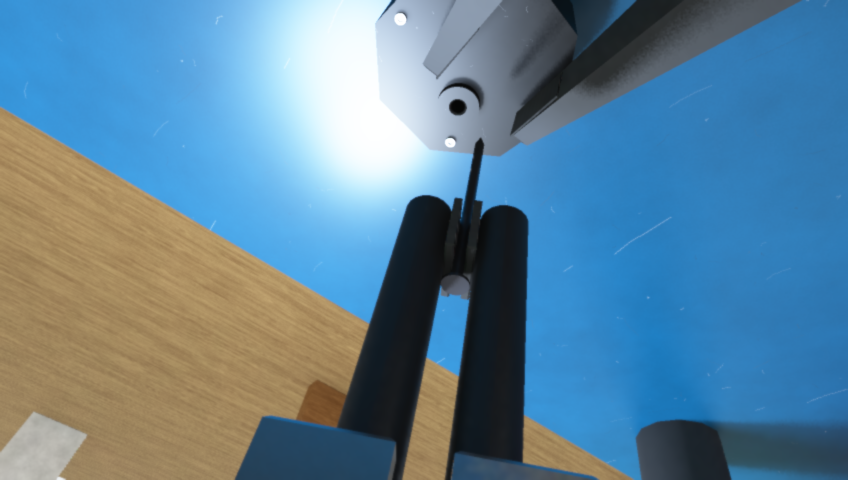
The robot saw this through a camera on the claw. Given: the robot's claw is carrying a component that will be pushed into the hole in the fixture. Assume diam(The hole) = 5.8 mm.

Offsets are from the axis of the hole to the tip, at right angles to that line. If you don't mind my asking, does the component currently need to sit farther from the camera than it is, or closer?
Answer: closer

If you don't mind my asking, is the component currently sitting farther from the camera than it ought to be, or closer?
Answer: farther

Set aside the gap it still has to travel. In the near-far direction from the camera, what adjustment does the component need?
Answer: Move it nearer the camera.

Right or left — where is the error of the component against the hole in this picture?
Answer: Right

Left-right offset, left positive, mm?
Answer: -11.0 mm

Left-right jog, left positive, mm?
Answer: 11.0 mm
